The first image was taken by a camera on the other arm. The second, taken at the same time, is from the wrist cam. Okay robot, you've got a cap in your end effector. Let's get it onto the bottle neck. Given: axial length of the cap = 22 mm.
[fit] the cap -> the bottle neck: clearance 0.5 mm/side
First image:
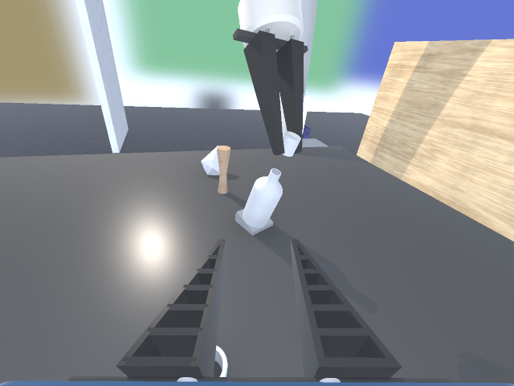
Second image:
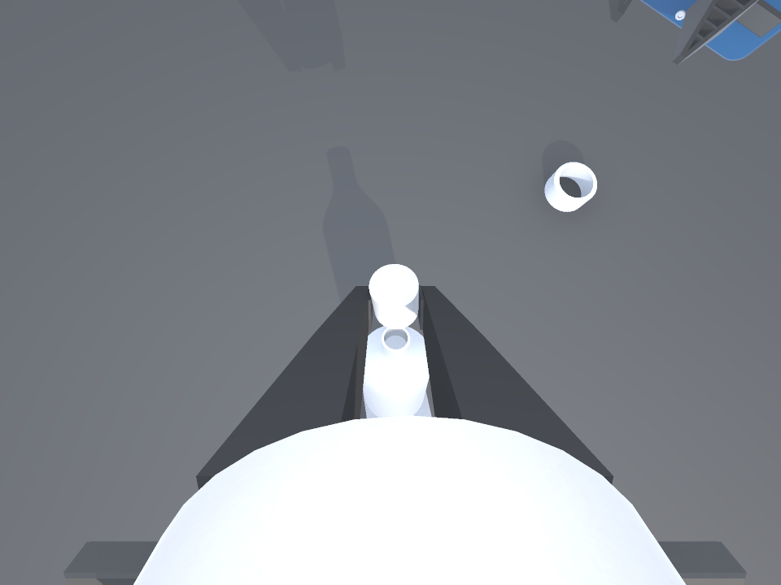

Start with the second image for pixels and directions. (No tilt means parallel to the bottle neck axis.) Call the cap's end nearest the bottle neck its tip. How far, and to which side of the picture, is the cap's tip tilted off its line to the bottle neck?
3° to the right

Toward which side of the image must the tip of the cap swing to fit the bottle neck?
Left

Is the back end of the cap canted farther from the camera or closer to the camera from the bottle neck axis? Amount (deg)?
3° closer

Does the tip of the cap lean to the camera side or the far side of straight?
It leans to the far side, by 3°.

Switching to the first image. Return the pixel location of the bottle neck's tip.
[276, 172]

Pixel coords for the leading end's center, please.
[285, 152]

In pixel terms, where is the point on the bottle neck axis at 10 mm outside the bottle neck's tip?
[278, 166]

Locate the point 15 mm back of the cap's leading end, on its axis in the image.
[290, 141]

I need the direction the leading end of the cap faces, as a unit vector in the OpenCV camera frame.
[-0.32, 0.72, 0.62]

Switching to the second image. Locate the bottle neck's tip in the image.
[395, 338]

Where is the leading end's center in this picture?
[396, 308]

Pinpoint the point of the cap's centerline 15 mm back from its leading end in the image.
[394, 293]

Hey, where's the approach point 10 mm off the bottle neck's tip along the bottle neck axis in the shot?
[396, 330]

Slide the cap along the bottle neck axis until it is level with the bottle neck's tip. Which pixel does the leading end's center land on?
[395, 337]

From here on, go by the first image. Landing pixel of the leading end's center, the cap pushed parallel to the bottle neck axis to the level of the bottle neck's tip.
[276, 172]

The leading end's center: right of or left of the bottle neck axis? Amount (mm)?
0.3 mm right
